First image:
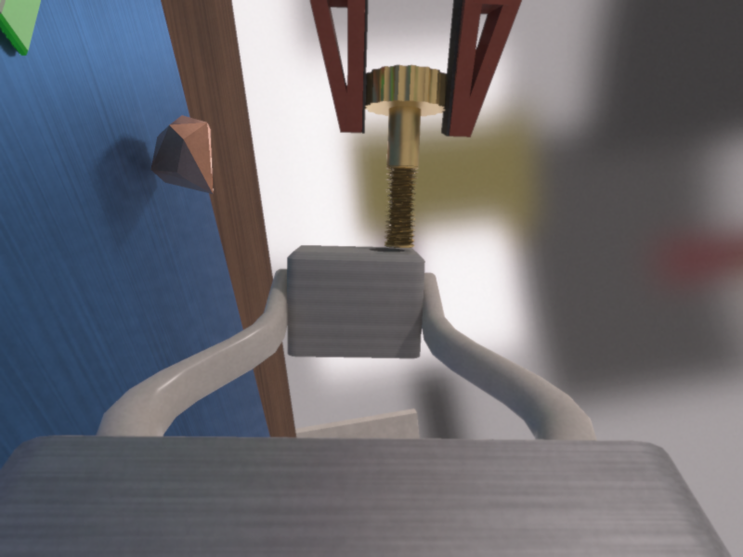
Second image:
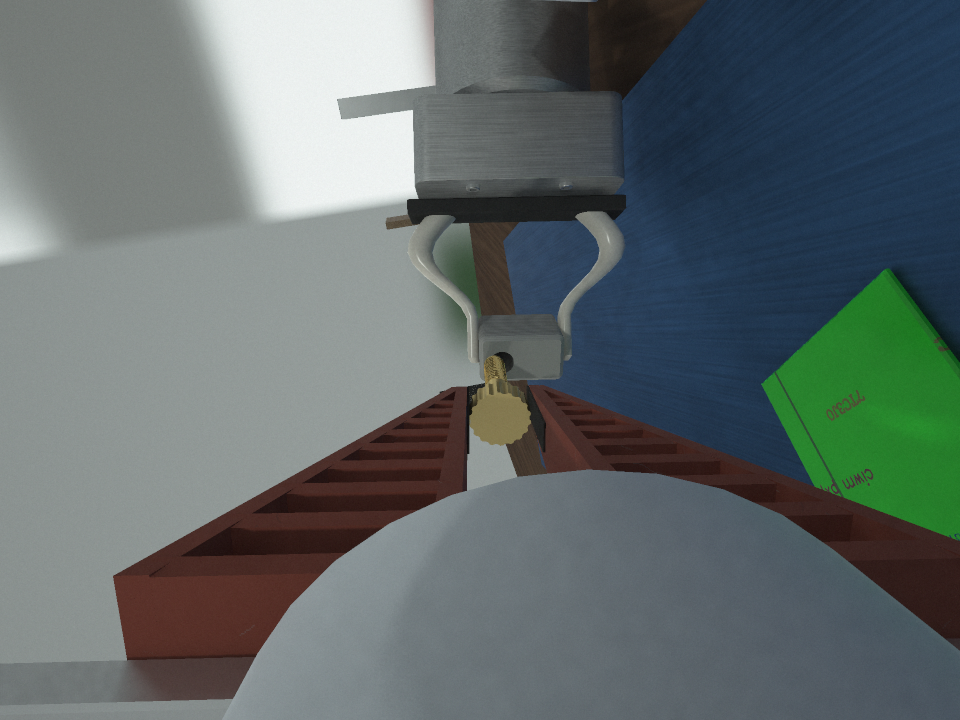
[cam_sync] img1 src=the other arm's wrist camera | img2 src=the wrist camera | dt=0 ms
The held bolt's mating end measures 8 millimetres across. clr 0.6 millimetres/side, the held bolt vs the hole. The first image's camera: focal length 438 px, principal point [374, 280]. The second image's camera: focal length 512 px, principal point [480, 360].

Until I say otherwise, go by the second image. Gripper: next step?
Move the held bolt 3.0 mm to the right. Then guide it straight in.
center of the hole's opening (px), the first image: [387, 249]
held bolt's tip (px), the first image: [399, 246]
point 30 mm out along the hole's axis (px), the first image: [391, 124]
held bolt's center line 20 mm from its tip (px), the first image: [402, 164]
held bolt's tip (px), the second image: [494, 364]
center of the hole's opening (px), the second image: [501, 362]
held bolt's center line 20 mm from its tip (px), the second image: [496, 389]
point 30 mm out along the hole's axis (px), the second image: [507, 401]
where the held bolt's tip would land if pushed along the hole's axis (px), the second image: [494, 363]
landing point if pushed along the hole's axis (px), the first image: [399, 250]
